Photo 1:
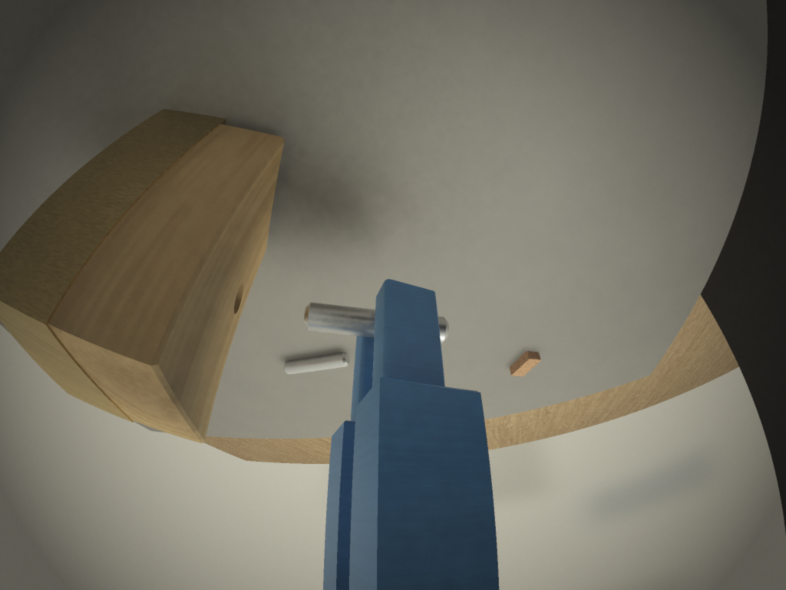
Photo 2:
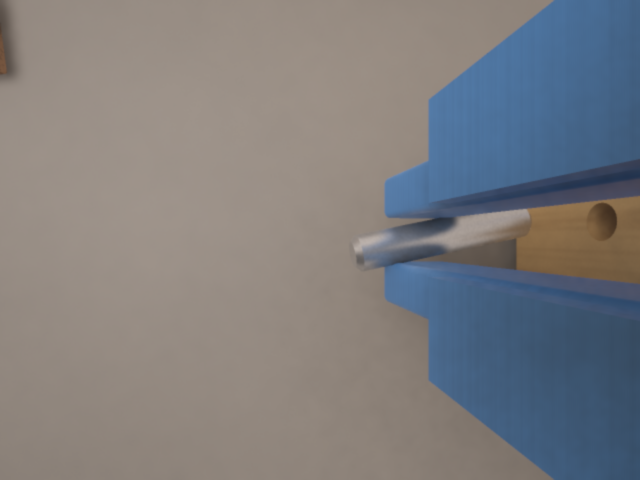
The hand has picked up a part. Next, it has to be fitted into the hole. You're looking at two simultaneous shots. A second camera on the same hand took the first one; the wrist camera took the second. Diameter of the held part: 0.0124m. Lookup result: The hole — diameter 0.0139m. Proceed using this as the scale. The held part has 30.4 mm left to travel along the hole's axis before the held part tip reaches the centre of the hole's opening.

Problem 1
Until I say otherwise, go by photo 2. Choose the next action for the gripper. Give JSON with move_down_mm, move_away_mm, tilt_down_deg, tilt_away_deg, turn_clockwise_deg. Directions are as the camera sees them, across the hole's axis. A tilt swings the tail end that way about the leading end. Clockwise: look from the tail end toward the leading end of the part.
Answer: {"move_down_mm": 1.0, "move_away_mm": -0.5, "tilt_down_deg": -11, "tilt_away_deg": 1, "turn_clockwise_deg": 0}
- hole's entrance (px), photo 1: [238, 298]
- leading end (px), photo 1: [305, 315]
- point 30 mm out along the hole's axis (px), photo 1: [304, 315]
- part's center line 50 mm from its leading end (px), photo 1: [418, 328]
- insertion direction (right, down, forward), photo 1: [-0.93, -0.24, -0.27]
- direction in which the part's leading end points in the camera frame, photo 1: [-0.99, -0.11, -0.13]
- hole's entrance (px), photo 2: [601, 221]
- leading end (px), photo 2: [523, 218]
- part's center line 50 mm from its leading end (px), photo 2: [390, 246]
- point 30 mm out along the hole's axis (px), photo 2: [525, 221]
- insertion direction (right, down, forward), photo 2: [0.99, 0.00, 0.16]
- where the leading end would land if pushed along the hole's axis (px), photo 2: [600, 219]
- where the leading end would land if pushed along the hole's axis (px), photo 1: [239, 299]
